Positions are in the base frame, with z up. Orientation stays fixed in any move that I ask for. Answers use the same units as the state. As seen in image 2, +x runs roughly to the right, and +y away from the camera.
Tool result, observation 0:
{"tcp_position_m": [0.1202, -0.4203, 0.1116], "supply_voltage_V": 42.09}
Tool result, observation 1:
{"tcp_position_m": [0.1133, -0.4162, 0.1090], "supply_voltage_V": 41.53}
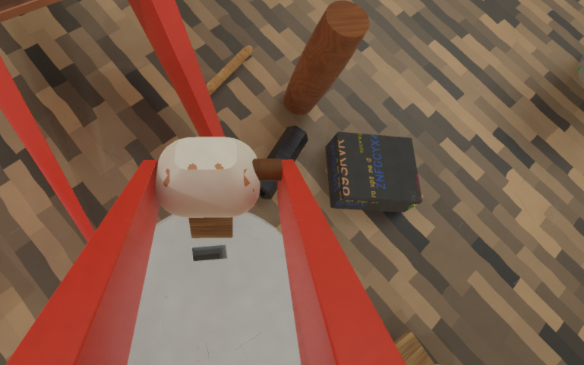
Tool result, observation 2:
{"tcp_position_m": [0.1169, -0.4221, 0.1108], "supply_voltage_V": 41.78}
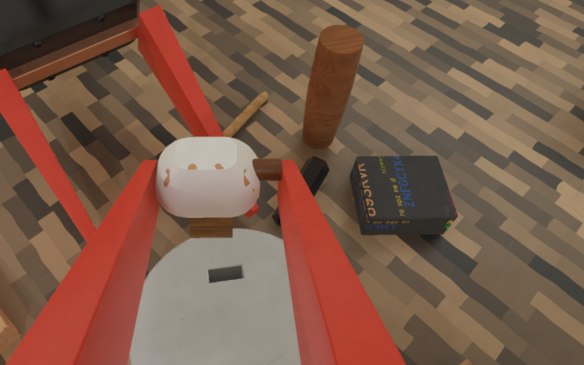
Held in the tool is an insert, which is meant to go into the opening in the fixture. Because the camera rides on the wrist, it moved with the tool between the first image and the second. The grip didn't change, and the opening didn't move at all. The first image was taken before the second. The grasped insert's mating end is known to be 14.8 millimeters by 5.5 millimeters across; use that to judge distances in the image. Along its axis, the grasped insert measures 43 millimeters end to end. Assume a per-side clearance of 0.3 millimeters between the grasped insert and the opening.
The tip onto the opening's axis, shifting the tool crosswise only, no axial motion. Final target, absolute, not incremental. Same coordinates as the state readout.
[0.1215, -0.4211, 0.1108]

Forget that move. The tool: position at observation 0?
[0.1202, -0.4203, 0.1116]

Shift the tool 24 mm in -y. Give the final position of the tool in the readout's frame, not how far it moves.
[0.1169, -0.4461, 0.1108]
